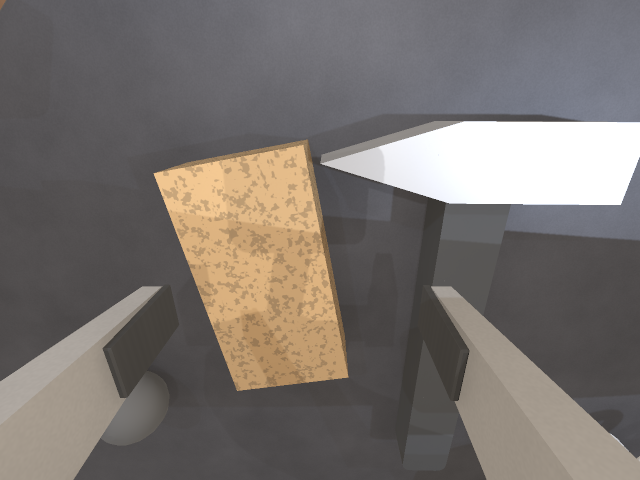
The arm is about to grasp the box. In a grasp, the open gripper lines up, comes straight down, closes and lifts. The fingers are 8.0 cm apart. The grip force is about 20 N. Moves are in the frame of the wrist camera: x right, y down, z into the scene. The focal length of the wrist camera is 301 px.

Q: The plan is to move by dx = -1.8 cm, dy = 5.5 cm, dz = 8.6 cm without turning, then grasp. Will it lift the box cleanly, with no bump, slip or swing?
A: No.
